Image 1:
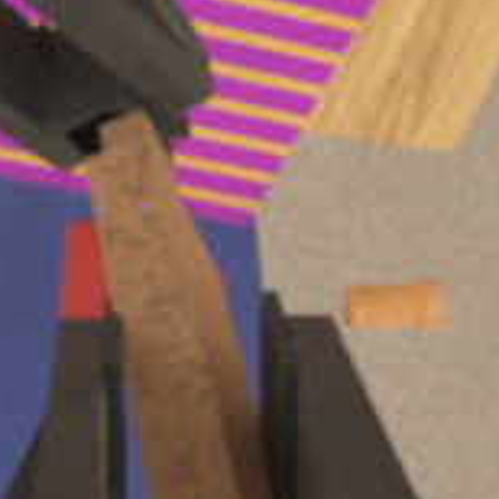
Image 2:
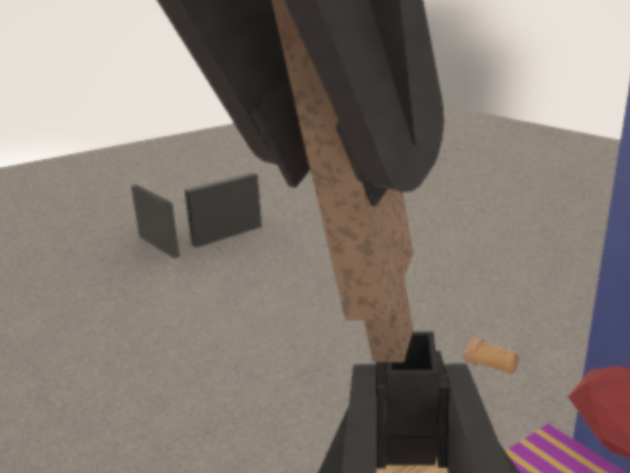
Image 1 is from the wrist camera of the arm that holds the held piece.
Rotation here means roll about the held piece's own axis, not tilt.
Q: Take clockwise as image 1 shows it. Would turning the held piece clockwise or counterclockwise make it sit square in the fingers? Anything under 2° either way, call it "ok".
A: clockwise
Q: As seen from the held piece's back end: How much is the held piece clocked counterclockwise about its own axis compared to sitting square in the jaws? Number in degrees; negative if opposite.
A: +22
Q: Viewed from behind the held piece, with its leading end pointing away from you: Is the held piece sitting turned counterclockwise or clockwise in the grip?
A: counterclockwise
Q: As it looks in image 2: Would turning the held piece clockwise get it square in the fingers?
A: yes
